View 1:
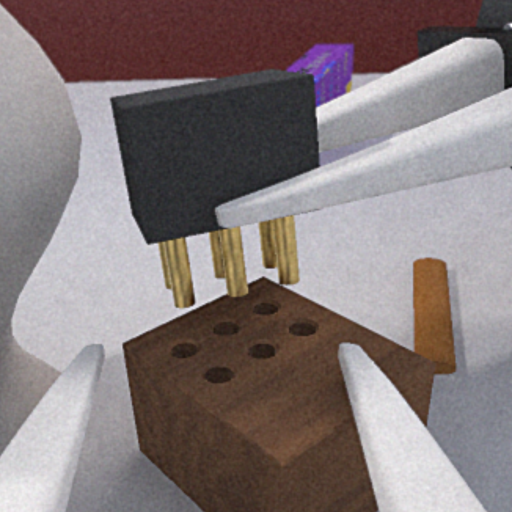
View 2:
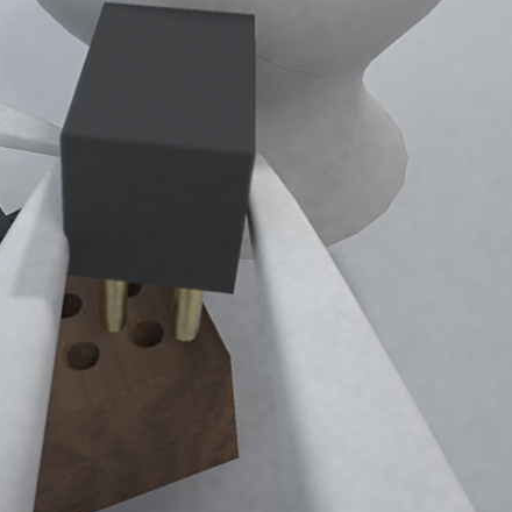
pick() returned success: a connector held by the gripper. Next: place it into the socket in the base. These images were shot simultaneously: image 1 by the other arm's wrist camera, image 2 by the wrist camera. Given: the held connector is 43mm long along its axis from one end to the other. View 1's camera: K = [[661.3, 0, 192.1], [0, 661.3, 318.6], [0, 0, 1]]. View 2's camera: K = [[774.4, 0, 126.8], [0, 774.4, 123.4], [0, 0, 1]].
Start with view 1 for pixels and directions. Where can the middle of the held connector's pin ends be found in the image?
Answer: (230, 283)

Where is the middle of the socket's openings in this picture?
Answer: (243, 337)

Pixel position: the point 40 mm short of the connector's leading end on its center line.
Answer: (207, 103)

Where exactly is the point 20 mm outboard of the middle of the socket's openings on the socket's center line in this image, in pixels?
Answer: (240, 256)

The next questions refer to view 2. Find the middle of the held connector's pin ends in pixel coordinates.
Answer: (155, 271)

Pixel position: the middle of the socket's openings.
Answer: (96, 293)

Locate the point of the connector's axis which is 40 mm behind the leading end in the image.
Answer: (168, 85)

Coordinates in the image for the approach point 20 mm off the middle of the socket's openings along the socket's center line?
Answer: (79, 217)

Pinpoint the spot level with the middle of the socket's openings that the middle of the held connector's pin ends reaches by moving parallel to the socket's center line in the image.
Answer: (159, 297)

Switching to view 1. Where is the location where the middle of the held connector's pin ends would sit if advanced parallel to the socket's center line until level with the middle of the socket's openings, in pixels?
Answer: (232, 309)

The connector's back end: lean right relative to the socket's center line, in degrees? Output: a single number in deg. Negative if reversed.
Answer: -4

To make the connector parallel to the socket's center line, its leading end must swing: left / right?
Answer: left

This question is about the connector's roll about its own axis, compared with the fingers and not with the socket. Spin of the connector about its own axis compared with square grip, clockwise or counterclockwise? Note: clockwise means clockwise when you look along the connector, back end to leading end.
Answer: clockwise

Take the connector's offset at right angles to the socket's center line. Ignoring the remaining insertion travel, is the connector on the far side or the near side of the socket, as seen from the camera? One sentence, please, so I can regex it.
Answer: It is on the far side.

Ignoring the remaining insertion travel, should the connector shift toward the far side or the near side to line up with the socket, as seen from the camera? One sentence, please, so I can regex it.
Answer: It should shift toward the near side.

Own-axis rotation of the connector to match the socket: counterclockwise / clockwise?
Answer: counterclockwise

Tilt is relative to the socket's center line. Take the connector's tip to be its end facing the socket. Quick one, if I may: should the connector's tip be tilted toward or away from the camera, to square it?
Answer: Away

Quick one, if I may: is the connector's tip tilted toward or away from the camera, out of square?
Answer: Toward

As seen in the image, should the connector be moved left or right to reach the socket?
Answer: Right

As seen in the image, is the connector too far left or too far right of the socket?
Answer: Too far left

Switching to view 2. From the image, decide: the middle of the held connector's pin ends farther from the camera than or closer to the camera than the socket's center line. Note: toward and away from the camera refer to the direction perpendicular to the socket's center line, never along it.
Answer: closer

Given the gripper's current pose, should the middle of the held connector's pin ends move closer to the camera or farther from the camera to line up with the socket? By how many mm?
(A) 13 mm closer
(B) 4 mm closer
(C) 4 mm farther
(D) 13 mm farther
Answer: C
